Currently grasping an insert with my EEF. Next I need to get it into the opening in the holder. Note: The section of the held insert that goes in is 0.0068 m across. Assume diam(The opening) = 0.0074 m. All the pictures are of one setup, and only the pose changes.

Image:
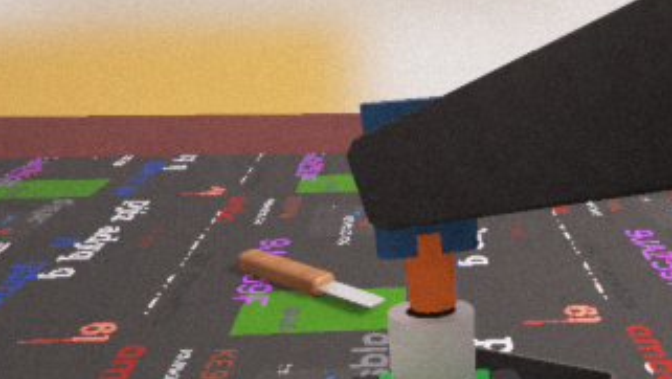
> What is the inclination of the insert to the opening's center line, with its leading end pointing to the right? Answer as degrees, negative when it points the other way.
3
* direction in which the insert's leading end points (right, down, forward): [0.08, 0.96, 0.26]
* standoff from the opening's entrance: 1.4 mm

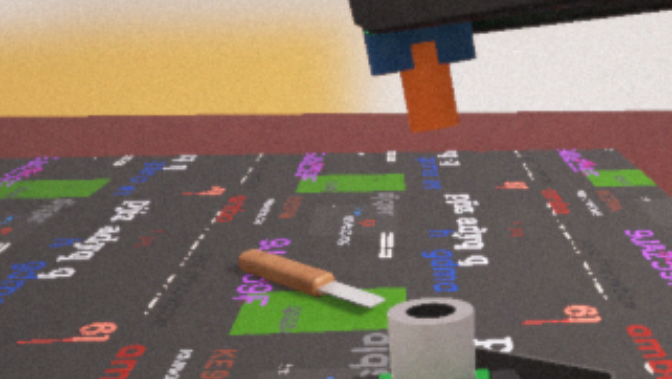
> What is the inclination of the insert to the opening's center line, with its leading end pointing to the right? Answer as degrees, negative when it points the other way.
8
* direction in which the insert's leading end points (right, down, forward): [0.17, 0.96, 0.23]
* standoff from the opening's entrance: 26.2 mm

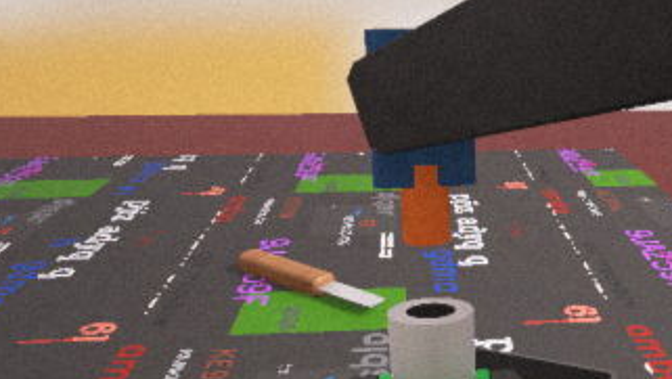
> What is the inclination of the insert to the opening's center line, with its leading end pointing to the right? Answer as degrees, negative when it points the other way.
0
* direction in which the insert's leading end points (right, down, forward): [0.02, 0.97, 0.24]
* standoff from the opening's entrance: 10.4 mm

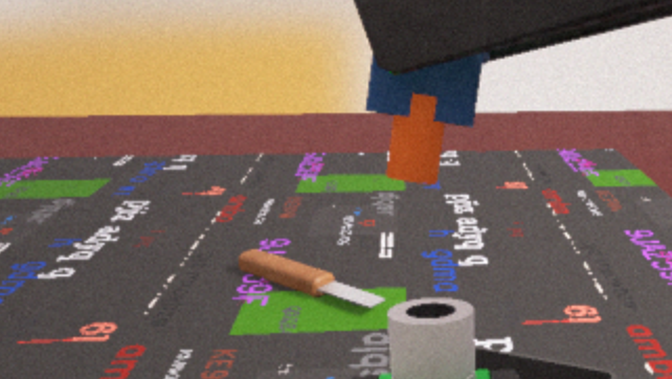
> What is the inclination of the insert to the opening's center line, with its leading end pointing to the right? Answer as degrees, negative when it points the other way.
-11
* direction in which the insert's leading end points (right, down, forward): [-0.15, 0.98, 0.15]
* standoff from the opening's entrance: 19.7 mm

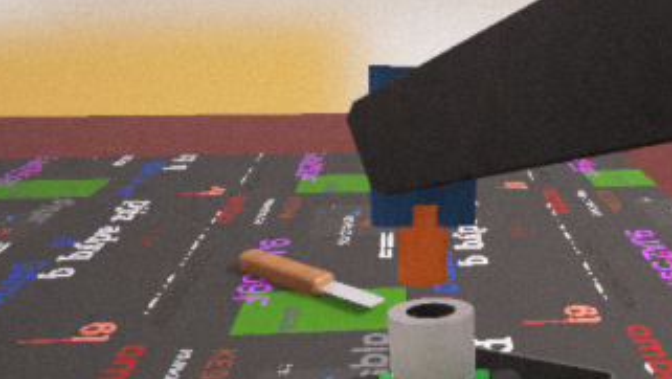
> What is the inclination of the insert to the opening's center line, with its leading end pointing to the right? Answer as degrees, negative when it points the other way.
-3
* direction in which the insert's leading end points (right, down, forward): [-0.02, 0.97, 0.23]
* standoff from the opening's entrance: 5.5 mm

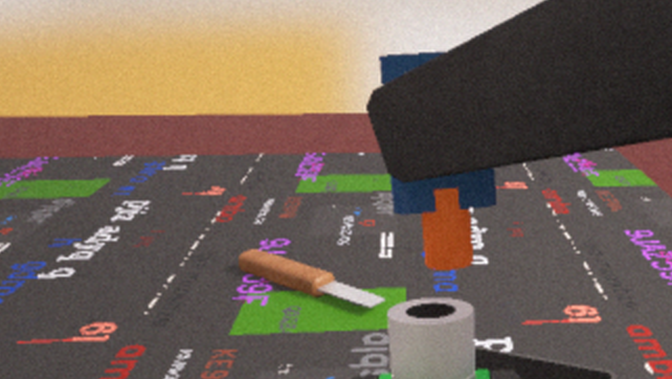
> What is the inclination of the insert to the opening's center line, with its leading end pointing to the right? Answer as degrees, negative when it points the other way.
2
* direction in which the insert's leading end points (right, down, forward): [0.07, 0.97, 0.22]
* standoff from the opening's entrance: 7.3 mm
